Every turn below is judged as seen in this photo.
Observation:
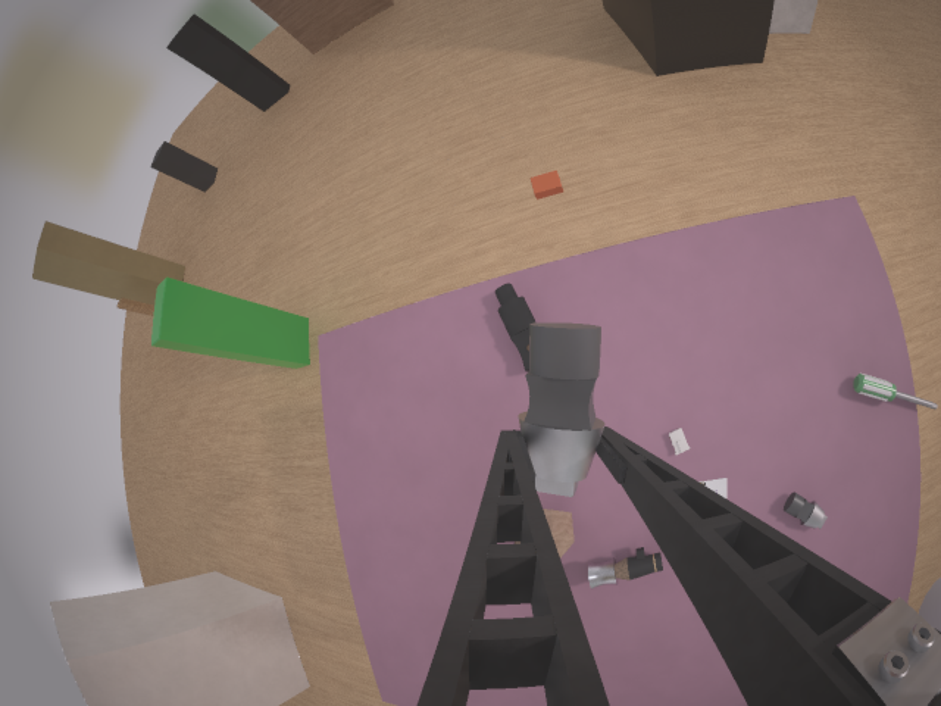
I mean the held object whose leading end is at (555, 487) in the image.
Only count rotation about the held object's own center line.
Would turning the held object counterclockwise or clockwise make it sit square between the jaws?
counterclockwise
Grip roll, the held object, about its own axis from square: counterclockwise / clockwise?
clockwise
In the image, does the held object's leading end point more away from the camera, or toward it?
away
